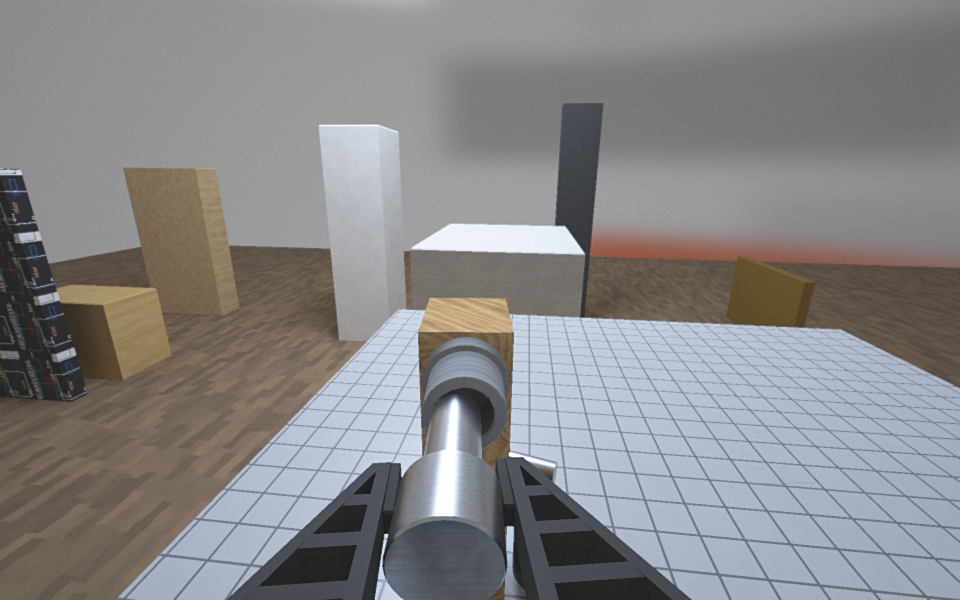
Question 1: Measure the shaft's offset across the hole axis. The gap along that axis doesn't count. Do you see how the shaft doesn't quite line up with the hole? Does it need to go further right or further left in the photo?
It needs to go further right.
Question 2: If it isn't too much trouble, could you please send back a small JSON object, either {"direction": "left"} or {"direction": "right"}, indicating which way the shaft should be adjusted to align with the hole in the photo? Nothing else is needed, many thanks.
{"direction": "right"}
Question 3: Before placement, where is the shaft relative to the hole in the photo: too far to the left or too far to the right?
It's too far to the left.
